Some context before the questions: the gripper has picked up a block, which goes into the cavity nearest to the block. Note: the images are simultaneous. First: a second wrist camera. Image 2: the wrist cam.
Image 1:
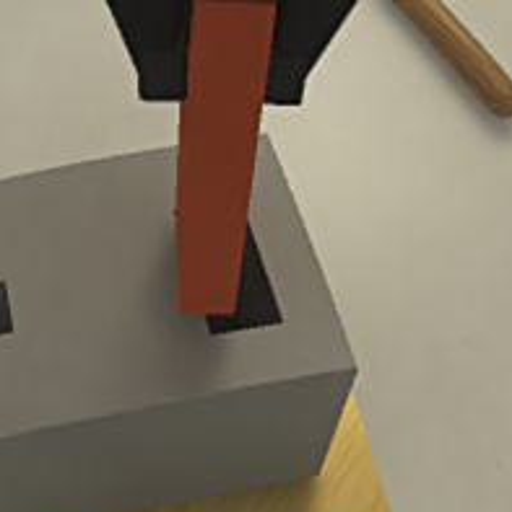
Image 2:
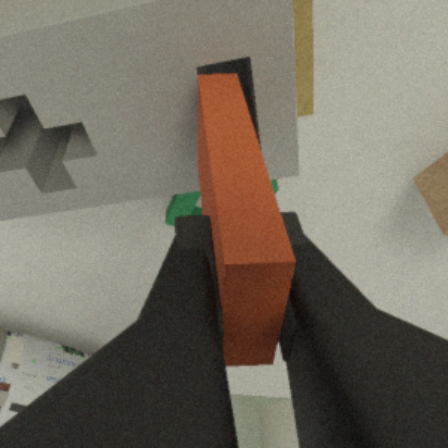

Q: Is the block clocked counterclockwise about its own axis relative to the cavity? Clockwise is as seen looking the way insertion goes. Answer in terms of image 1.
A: no
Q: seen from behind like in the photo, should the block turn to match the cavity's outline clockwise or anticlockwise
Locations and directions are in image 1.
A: anticlockwise
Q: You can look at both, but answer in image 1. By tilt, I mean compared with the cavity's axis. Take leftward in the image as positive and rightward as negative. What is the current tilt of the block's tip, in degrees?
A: 2°
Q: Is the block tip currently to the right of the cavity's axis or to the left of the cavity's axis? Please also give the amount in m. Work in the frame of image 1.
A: 0.004 m left
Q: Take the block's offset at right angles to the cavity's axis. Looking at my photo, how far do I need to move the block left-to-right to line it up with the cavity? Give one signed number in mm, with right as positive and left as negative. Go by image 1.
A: +4 mm
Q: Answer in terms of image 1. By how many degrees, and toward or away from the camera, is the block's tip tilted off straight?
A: 6 degrees, toward the camera.
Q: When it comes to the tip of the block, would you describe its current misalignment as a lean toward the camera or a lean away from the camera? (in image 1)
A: Toward
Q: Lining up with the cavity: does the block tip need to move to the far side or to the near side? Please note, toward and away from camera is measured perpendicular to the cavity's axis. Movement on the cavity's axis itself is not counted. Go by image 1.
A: far side
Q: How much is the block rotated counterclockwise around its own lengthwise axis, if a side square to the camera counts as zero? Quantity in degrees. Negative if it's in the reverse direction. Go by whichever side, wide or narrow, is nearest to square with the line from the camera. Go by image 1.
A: 6
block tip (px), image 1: (203, 258)
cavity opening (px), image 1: (226, 263)
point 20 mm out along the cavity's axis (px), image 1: (231, 189)
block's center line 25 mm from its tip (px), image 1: (212, 149)
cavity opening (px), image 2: (231, 113)
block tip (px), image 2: (215, 122)
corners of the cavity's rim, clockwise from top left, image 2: (195, 67), (250, 56), (261, 152), (216, 160)
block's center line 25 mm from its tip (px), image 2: (226, 181)
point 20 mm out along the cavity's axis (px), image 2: (237, 164)
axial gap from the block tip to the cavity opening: 0.003 m
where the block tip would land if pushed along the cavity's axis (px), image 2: (215, 116)
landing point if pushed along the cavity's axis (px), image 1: (203, 266)
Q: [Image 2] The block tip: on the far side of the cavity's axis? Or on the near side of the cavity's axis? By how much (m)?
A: 0.000 m
